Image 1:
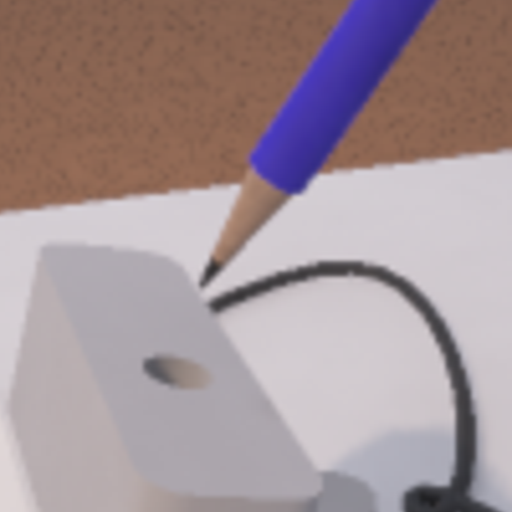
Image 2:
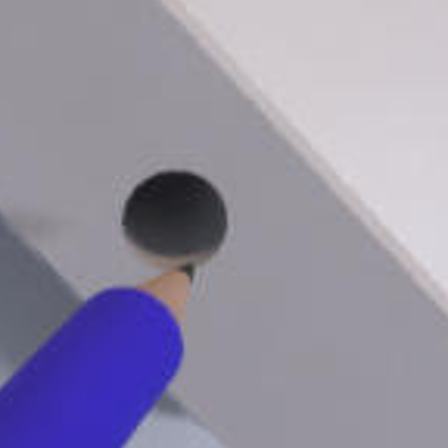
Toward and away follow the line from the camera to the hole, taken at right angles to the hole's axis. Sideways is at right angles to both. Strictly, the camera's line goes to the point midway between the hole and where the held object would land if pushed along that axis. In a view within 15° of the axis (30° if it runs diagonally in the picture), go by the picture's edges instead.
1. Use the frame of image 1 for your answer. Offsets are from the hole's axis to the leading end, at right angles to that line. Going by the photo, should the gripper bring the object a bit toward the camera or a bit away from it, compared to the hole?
A bit toward the camera, 0.7 mm.
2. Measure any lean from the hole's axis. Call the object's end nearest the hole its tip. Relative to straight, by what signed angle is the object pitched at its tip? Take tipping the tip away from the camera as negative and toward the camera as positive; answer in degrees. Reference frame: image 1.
-8.0°
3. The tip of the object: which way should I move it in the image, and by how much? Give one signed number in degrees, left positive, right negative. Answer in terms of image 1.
-19.1°
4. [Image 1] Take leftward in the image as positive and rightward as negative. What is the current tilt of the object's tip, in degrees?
19.1°
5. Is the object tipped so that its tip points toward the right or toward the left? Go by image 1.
Its tip points toward the left.
